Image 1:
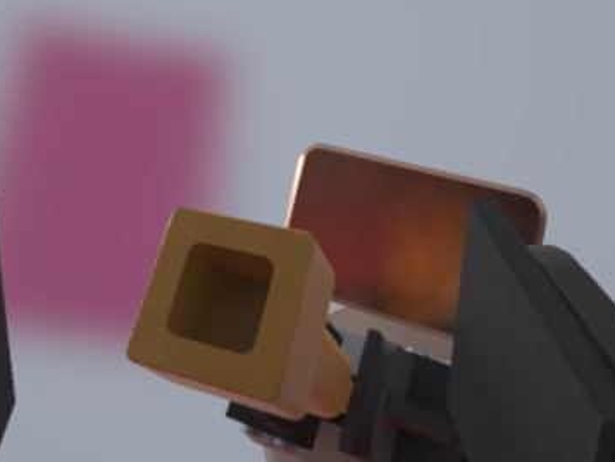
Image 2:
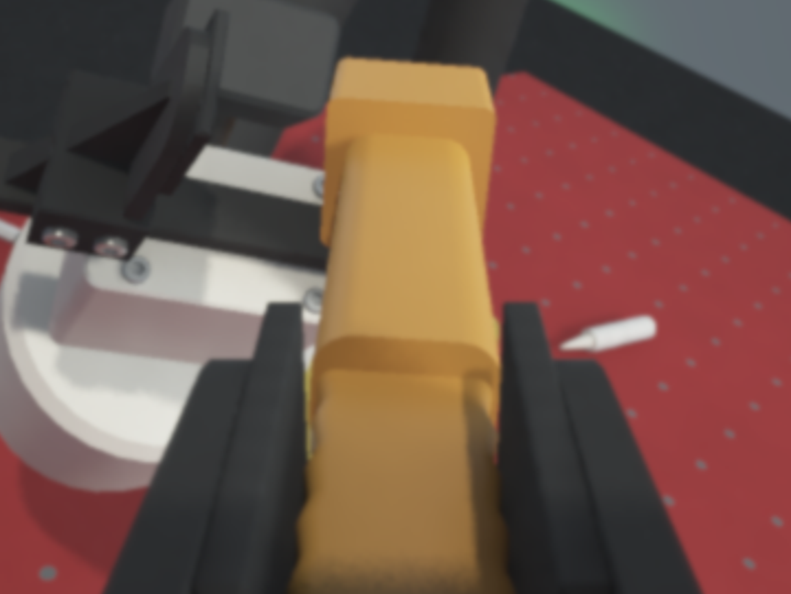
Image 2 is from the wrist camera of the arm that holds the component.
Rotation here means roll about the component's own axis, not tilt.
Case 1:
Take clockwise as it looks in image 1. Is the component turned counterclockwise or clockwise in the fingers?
Counterclockwise
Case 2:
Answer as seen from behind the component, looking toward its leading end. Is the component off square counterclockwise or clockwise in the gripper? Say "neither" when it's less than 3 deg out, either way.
Clockwise
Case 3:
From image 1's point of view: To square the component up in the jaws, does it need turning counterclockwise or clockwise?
Clockwise
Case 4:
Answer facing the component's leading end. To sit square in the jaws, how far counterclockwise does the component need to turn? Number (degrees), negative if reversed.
-4
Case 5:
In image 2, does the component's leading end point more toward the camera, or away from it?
Away
